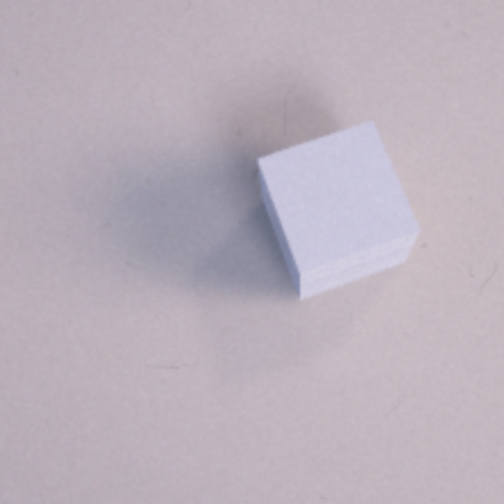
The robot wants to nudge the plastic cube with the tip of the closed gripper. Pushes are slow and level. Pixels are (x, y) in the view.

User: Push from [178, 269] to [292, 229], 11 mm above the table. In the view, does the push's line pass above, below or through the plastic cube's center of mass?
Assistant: Through it

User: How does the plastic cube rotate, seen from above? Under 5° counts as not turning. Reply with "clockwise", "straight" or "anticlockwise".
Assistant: straight
